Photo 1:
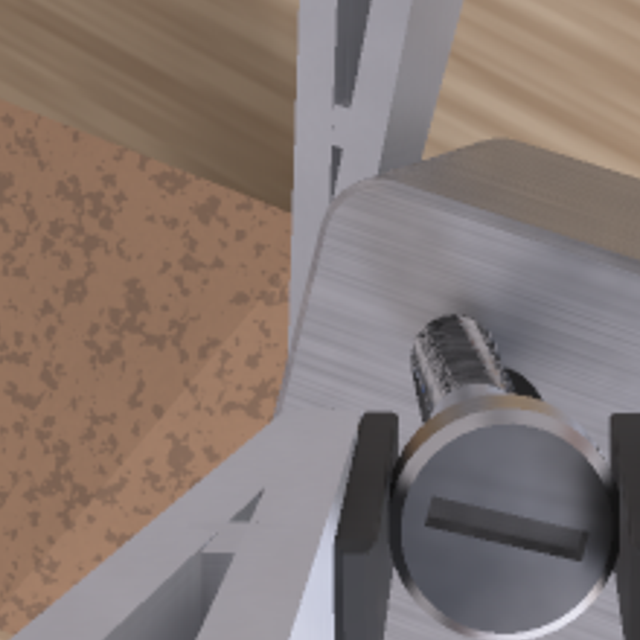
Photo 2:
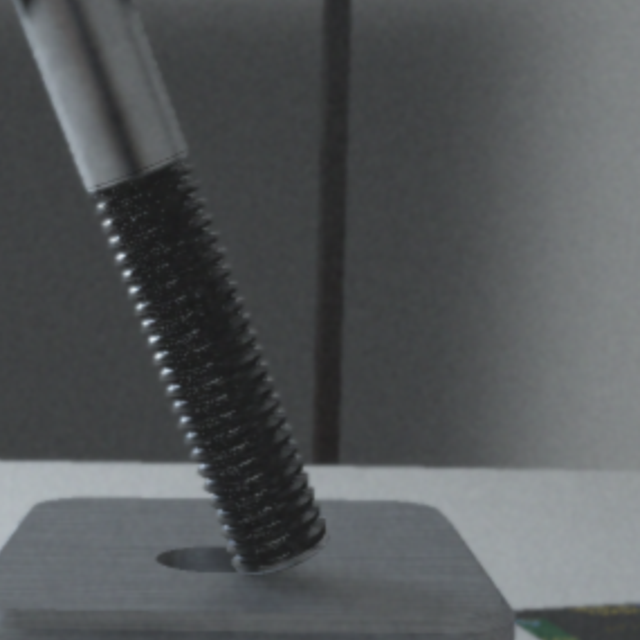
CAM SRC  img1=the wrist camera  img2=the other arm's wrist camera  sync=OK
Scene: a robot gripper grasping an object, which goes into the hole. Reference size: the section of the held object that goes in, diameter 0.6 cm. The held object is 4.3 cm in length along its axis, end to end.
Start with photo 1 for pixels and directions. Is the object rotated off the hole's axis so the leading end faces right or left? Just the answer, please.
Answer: Left
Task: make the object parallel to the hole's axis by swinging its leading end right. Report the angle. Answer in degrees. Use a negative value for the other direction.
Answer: +22
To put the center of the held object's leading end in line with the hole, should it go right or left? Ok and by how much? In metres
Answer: Right, 0.0027 m
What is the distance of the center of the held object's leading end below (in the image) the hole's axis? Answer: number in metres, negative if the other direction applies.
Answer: -0.0045
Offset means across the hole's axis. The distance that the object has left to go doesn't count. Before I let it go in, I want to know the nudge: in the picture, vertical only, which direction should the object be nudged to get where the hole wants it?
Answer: Down
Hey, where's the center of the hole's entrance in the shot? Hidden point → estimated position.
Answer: [495, 419]
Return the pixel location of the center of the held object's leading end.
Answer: [453, 355]
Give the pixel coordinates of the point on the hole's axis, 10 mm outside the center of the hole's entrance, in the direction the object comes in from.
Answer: [449, 454]
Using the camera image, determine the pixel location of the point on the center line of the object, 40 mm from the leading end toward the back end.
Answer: [502, 514]
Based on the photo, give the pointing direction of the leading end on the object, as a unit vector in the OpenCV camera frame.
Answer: [-0.07, -0.05, 1.00]
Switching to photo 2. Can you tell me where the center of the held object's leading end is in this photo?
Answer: [283, 554]
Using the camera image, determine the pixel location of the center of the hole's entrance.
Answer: [218, 558]
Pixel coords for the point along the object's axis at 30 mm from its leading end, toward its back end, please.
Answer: [87, 39]
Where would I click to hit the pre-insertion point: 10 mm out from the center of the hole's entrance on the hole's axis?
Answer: [219, 391]
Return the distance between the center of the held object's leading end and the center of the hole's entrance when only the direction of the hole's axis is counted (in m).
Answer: 0.0011 m
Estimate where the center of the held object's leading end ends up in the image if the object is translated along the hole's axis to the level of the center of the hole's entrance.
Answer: [283, 573]
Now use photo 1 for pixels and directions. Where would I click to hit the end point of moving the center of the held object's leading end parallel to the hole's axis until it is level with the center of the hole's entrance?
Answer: [458, 352]
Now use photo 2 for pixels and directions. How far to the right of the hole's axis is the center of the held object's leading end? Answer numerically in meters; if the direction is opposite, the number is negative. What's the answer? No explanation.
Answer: +0.0038
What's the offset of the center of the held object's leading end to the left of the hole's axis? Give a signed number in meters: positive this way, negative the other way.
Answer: -0.0038
